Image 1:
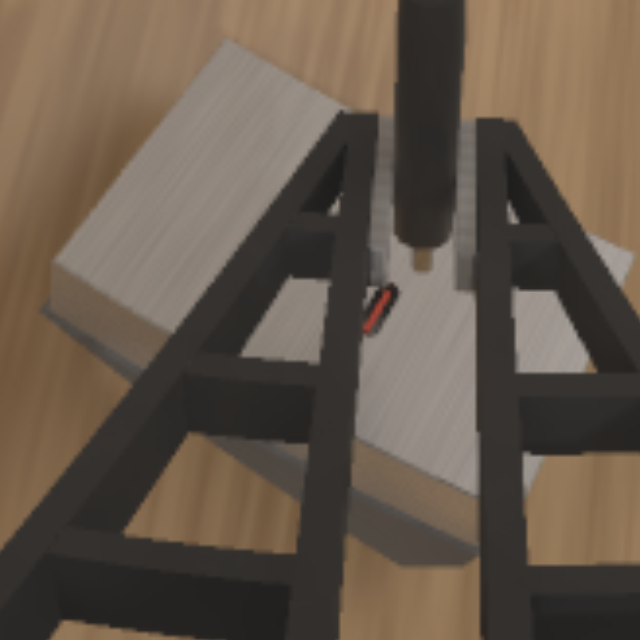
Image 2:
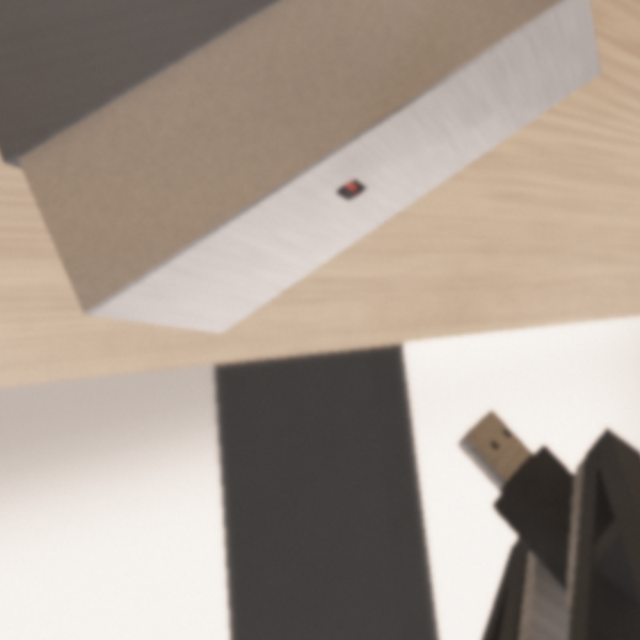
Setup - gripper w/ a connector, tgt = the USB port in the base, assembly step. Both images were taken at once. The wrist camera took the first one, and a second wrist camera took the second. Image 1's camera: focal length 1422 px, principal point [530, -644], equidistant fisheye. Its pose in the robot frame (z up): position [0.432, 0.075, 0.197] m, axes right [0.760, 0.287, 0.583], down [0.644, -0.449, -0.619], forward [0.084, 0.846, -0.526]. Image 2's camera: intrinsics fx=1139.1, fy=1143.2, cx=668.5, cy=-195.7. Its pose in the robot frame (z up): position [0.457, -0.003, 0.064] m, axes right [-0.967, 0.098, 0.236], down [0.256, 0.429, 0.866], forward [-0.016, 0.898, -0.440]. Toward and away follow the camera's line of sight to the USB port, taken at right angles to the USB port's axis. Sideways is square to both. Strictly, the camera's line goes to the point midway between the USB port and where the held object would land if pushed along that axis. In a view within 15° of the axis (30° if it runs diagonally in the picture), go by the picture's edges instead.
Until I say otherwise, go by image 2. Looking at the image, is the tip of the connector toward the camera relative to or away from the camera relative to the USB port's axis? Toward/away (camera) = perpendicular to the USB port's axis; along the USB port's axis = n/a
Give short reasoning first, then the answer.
Image 2: leading end at [473, 425], USB port at [351, 190]
Image 1: leading end at [422, 242], USB port at [378, 309]
Let g be the gap along the axis, d the offset away from image 2's camera, and s the offset to the right in image 2
s ≈ -0.7 mm
In image 2 it looks 29.9 mm out along the axis: 0.97 g + 0.26 d = 29.9
In image 1 it looks 9.0 mm out along the axis: 0.4 g + 0.91 d + 0.09 s = 9.0
Solving: g = 31.9 mm, d = -4.1 mm
Answer: Toward

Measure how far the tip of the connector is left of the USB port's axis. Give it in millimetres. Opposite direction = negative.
0.7

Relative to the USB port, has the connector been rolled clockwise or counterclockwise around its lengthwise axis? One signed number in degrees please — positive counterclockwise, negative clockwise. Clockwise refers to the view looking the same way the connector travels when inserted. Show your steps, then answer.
Across its leading end, its midline runs from [467, 434] to [480, 417]
Matched to the USB port, that would run from [465, 435] to [481, 416]
So it's rolled about 23° counterclockwise
Answer: 23

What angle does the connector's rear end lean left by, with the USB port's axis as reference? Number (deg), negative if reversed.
-13
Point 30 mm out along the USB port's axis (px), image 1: [432, 220]
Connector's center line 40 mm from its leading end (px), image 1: [431, 22]
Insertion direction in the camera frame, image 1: [-0.28, 0.83, 0.48]
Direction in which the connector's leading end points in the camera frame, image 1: [-0.07, 0.91, 0.41]
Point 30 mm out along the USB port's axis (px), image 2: [471, 408]
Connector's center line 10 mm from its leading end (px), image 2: [536, 493]
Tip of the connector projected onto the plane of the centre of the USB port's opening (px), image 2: [342, 185]
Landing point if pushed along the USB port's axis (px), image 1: [365, 333]
